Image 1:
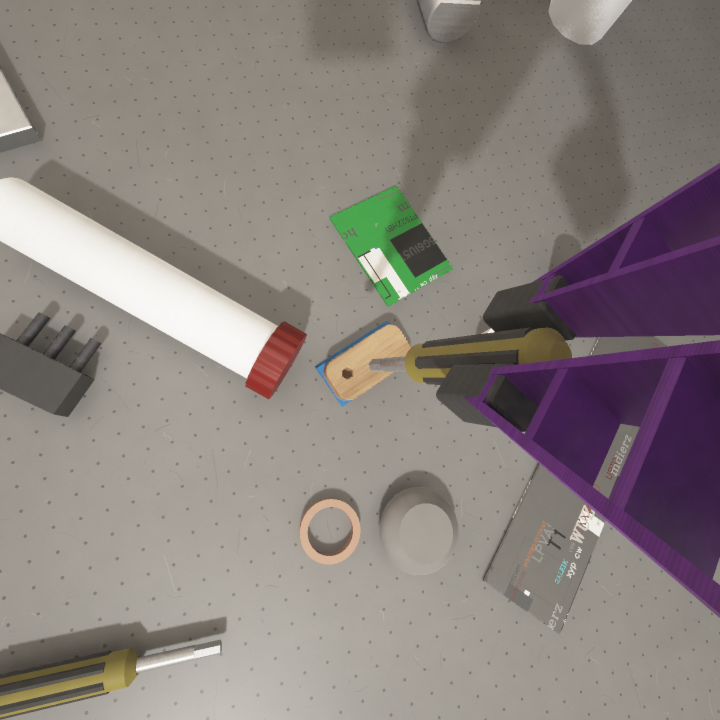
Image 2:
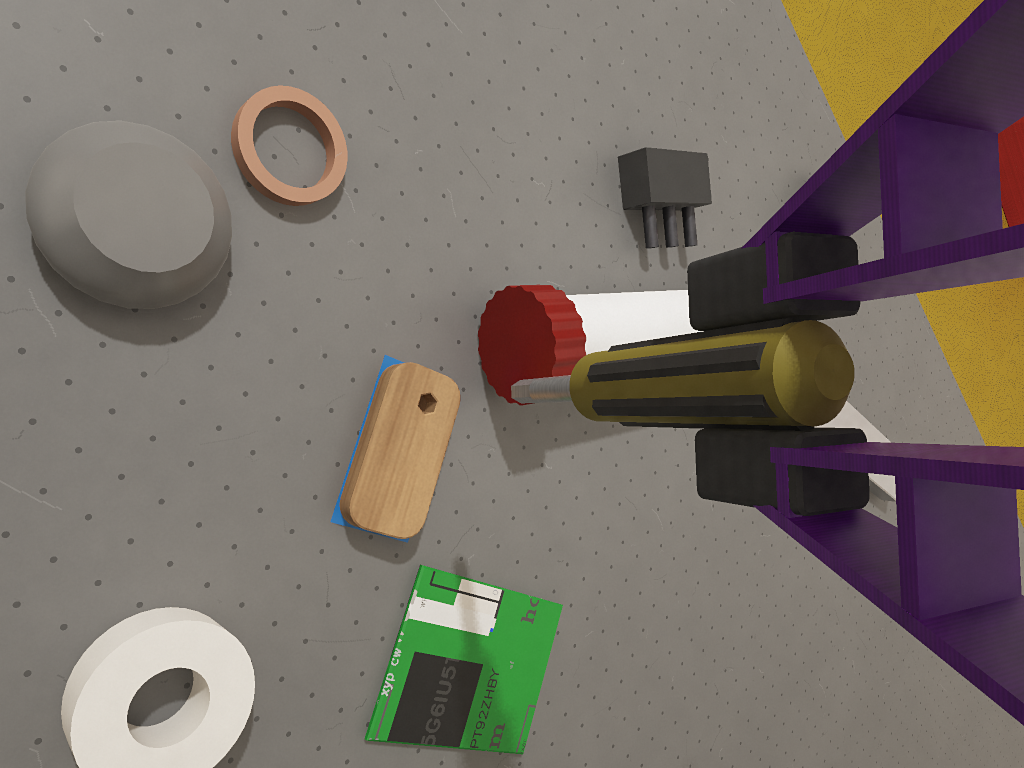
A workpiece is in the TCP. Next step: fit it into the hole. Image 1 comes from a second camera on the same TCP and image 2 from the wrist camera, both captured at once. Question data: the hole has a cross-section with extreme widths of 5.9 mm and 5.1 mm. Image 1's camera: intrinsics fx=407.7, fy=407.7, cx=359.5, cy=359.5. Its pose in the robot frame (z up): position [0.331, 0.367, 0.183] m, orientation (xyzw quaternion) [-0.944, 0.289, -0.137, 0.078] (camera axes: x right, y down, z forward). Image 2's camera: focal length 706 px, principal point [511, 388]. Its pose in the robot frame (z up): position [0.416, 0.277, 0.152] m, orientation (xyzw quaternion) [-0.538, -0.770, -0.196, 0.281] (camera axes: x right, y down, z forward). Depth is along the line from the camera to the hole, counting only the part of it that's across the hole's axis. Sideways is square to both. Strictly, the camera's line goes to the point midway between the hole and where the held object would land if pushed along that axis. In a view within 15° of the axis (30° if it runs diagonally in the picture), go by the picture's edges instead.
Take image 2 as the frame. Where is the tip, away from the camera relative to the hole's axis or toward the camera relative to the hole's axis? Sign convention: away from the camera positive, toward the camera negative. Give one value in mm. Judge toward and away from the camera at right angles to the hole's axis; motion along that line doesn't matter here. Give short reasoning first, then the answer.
Image 2: tip at [519, 391], hole at [428, 403]
Image 1: tip at [374, 365], hole at [347, 373]
Let g be the gap along the axis, d the offset away from image 2's camera, and s the offset downward in image 2
s ≈ -1.8 mm
In image 2 it looks 20.2 mm out along the axis: 0.46 g + 0.89 d + 0.01 s = 20.2
In image 1 it looks 10.5 mm out along the axis: 0.27 g - 0.53 d + 0.81 s = 10.5
Solving: g = 44.1 mm, d = -0.1 mm
Answer: -0.1
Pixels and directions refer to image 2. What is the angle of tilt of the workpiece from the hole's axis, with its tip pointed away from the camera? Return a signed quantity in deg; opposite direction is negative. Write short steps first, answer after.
If it were straight, the workpiece would be seen about 35° from end-on
It's seen about 25° from end-on
Its rear end leans 35 - 25 = 10° toward the camera, so its tip points away from the camera
Answer: +10
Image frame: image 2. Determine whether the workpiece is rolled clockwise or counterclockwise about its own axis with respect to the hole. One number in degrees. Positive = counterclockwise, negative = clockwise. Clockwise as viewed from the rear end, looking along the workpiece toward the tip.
+21
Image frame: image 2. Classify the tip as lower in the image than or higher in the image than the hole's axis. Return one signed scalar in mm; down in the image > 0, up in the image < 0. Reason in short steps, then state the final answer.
Tip at [519, 391], hole at [428, 403]
Gap along the axis ≈ 44.4 mm
Pushed straight in, it lands at [427, 397]
Its miss has a component of 6.5 px up in the image
Scale that way ≈ 3.67 px/mm
Offset = 6.5 / 3.67 = 1.8 mm
Answer: -1.8
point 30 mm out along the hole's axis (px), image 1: [365, 365]
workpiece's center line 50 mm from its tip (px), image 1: [454, 361]
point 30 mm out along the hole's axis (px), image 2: [486, 401]
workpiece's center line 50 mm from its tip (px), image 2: [654, 383]
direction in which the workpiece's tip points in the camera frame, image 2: [-0.41, 0.03, 0.91]
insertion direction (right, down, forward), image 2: [-0.56, 0.04, 0.83]
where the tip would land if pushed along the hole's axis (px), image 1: [345, 376]
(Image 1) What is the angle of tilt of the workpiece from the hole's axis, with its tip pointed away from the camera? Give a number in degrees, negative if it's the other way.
-5
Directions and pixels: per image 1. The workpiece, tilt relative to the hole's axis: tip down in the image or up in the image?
up
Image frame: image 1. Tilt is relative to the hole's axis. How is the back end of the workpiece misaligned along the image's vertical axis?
Tilted down
